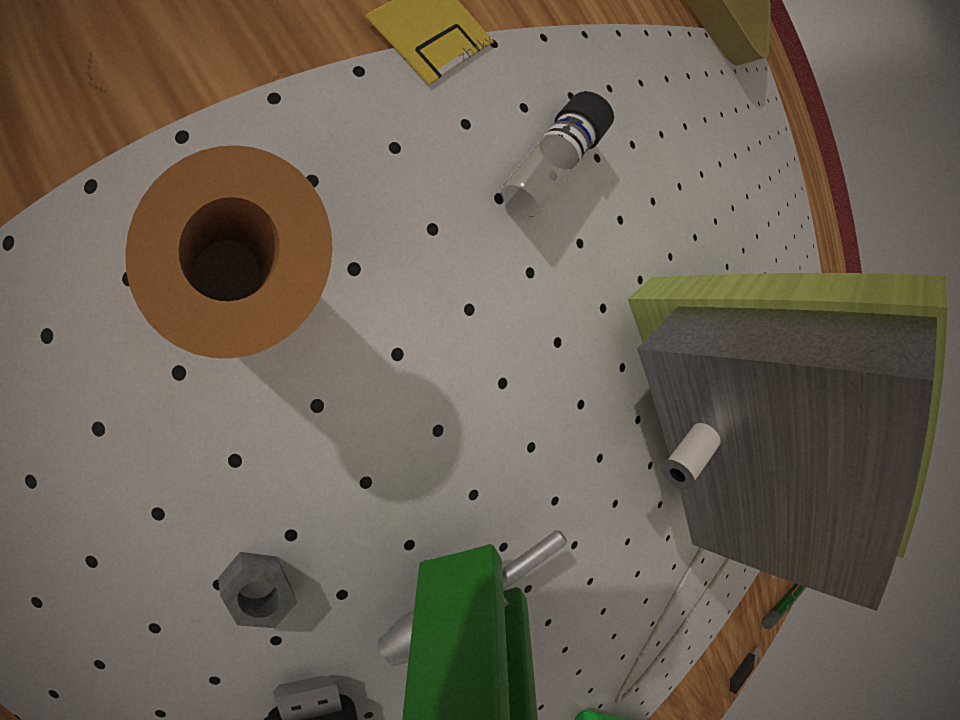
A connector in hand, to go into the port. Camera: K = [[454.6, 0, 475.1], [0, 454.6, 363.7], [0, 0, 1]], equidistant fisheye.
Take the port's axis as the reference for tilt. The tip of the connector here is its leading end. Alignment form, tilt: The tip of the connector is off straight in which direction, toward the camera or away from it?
The tip is off straight by 8.7° toward the camera.
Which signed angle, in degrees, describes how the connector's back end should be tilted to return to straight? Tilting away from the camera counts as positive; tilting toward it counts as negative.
-8.7°
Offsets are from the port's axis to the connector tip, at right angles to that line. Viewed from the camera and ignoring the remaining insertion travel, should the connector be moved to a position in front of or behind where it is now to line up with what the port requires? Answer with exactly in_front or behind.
in_front
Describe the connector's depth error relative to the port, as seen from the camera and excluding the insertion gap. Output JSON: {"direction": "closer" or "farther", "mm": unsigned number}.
{"direction": "farther", "mm": 6.9}
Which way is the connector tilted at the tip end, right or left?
Right
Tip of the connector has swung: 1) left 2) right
2
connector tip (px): (563, 535)
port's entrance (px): (677, 475)
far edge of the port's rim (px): (674, 478)
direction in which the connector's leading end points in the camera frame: [0.82, -0.54, 0.20]
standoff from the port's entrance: 25.8 mm
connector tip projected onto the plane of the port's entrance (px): (633, 458)
